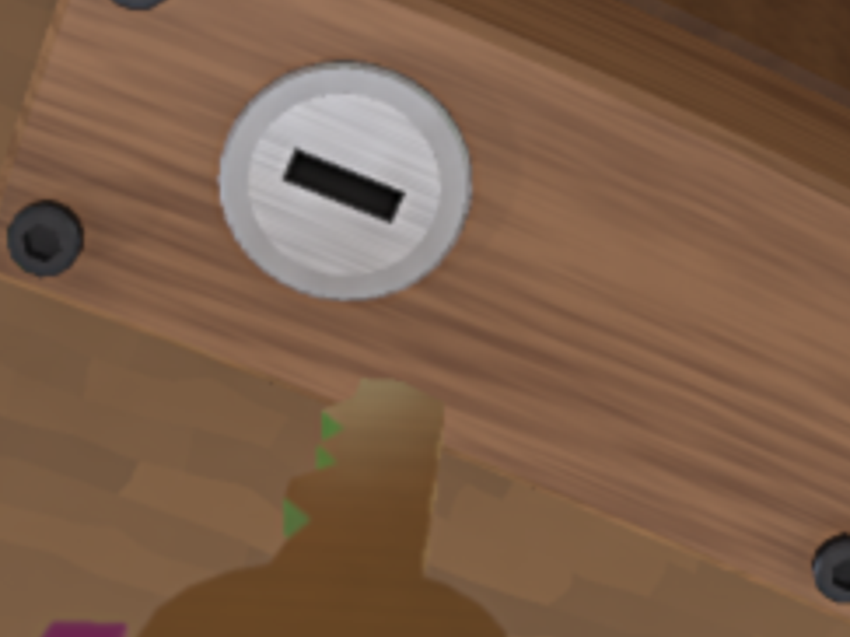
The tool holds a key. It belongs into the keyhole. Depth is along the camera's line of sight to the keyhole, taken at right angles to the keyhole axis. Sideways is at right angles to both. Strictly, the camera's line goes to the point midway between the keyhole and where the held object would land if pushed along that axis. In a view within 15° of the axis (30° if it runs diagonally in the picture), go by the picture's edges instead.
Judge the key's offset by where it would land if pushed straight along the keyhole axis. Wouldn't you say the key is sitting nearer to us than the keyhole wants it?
No
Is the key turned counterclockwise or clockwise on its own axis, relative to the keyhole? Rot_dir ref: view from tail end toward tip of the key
Counterclockwise
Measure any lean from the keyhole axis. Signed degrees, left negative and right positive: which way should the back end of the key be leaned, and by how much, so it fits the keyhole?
-2°
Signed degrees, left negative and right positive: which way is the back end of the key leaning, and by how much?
+2°
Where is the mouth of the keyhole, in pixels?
[343, 185]
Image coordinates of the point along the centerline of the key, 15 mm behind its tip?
[358, 498]
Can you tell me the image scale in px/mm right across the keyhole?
13.3
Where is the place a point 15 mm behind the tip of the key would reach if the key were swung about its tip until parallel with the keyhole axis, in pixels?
[349, 499]
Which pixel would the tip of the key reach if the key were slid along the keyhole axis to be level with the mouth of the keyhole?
[418, 274]
